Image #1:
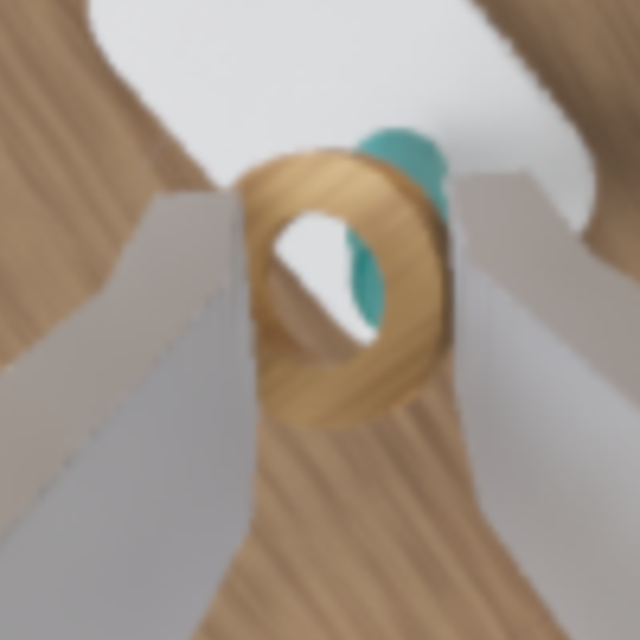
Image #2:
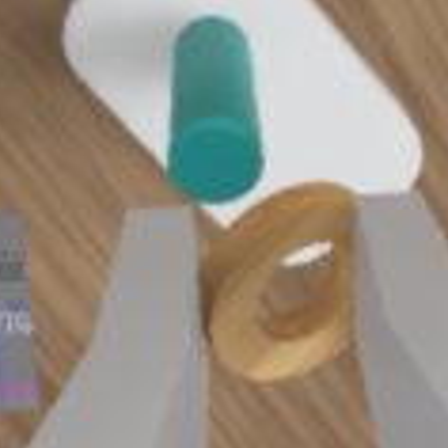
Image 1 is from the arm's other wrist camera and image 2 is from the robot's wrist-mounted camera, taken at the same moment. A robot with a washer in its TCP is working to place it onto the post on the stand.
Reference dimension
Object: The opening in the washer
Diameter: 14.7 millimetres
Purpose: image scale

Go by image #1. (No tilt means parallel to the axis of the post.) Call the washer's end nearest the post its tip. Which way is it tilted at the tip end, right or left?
right
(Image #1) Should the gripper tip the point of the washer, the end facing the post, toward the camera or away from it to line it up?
Toward the camera
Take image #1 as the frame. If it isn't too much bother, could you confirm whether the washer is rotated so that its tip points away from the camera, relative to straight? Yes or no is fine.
Yes
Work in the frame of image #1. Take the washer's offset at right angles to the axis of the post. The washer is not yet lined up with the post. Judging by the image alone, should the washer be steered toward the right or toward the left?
Toward the right
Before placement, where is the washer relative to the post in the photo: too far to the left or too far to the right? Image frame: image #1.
It's too far to the left.
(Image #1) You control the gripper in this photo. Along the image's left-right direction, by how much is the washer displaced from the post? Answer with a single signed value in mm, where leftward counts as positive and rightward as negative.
+7.7 mm
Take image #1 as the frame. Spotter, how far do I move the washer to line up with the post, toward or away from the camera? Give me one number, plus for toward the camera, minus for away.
-6.9 mm
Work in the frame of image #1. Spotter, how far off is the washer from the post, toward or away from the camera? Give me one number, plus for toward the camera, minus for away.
+6.9 mm
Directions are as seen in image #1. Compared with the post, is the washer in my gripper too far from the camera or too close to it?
It's too close to the camera.
